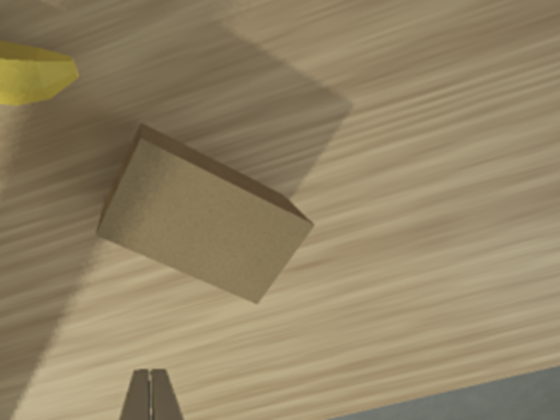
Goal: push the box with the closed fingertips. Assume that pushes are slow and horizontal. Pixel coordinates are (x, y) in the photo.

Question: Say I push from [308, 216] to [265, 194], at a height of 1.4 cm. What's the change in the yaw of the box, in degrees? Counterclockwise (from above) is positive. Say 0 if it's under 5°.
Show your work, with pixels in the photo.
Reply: In the photo, it goes mostly left.
The center of mass is at [198, 212]. Projected to the push's height, it's at [196, 205].
The push's line passes above the center of mass.
Pushing left, above the center of mass, turns it counterclockwise.
Answer: 13
